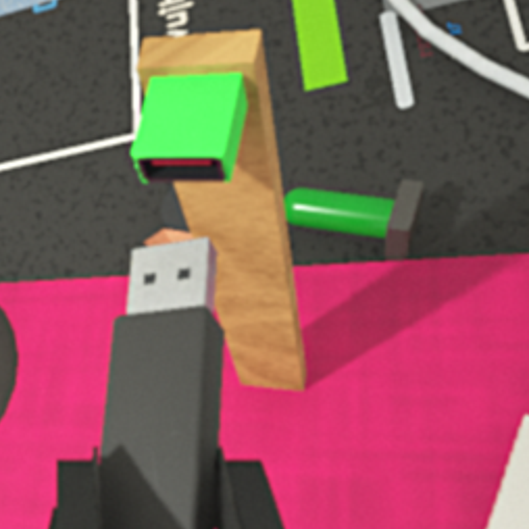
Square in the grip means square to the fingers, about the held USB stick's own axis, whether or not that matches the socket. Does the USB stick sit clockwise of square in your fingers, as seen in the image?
No

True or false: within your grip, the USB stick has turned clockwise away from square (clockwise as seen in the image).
False

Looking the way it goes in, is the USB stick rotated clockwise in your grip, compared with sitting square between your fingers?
No

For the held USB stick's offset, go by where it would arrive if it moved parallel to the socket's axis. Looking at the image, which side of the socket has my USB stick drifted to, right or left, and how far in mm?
Right, 1.9 mm

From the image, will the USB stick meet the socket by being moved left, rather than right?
Yes

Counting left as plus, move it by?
1.9 mm

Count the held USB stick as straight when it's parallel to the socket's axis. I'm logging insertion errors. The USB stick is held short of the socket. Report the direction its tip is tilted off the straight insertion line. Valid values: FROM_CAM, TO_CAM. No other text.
FROM_CAM

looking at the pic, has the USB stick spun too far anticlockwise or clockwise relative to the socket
anticlockwise

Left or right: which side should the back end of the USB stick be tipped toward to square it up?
Left

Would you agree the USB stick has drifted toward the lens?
Yes

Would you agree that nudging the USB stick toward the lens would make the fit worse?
Yes
